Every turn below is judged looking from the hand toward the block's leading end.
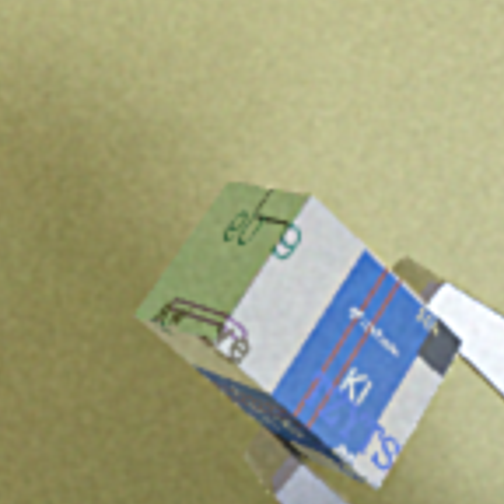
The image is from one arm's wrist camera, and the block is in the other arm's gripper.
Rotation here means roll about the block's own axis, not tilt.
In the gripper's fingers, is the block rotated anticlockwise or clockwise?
clockwise
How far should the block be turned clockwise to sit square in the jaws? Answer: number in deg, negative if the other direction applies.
-13
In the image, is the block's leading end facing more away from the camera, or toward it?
toward
